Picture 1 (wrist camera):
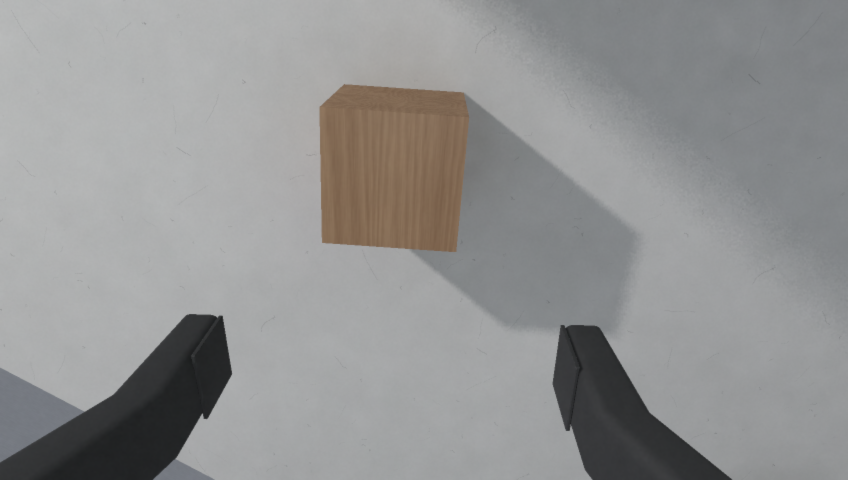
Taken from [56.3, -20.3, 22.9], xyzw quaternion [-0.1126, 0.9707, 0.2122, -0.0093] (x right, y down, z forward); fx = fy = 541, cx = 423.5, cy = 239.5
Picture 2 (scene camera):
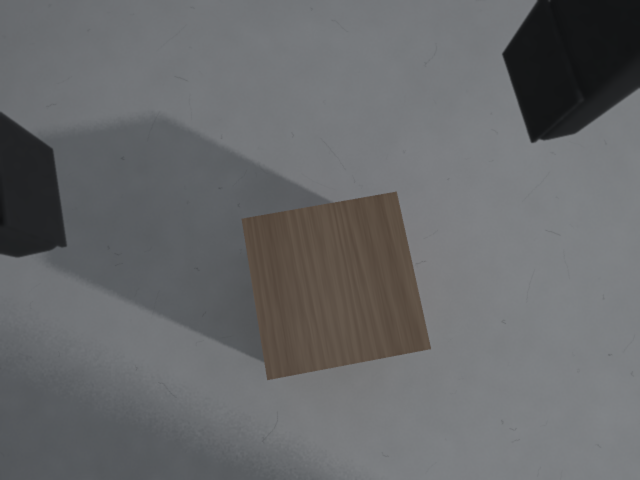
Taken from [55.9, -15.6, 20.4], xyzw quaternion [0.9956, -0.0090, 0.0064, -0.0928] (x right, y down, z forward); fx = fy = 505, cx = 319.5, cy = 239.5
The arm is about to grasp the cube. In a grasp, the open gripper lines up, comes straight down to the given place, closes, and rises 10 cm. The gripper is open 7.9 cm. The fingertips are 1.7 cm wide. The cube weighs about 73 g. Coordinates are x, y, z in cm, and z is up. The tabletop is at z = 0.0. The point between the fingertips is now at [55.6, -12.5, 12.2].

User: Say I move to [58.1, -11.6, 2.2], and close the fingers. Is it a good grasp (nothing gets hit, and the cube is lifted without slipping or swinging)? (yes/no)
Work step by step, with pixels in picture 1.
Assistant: Open fingertips: [255, 208] and [445, 213]
Their height above the table: 2.2 cm
Way in: a finger hits the cube at [446, 251].
Answer: no

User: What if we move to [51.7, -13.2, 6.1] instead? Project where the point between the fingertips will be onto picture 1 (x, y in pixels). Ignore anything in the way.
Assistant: [523, 250]

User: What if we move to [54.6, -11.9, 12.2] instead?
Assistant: [428, 379]

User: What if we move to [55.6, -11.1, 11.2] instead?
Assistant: [384, 368]

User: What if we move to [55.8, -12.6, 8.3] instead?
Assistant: [396, 268]

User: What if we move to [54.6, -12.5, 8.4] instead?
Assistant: [434, 281]

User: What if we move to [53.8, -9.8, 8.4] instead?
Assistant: [439, 357]

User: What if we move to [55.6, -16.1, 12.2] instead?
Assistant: [424, 212]
